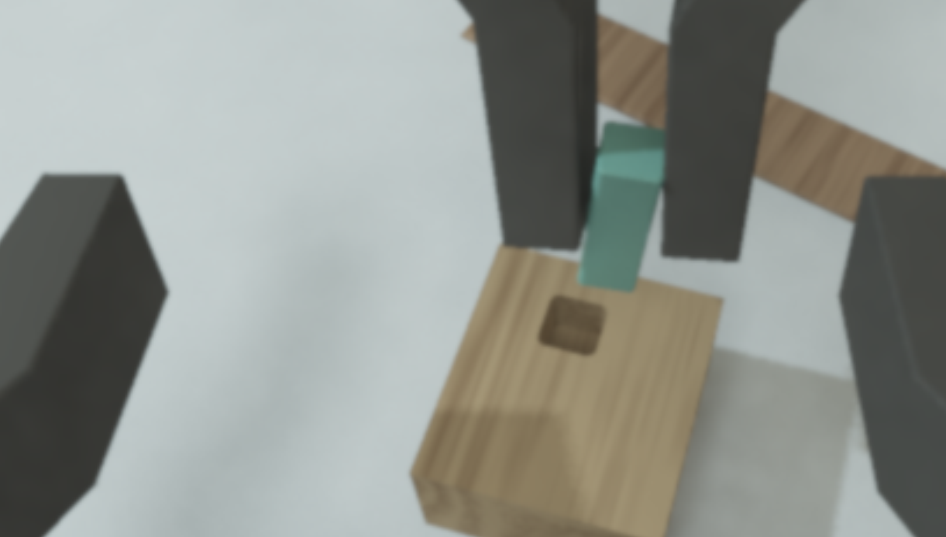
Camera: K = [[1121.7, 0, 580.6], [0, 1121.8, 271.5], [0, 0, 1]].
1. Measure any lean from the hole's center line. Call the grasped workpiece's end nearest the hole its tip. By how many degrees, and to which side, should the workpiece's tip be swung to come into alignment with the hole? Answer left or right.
4.8 degrees, right
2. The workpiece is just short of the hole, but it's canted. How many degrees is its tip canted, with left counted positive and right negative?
+4.8°
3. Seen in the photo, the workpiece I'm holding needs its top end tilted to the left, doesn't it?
Yes
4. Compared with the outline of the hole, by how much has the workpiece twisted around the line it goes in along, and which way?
Anticlockwise, 9.0°.
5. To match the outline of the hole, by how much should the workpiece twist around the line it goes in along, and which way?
Clockwise, 9.0°.
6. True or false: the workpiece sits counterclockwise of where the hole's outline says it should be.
True.
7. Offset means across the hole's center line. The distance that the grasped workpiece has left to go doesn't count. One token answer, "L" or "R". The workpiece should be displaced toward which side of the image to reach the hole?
L
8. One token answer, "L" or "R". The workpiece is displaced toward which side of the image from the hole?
R
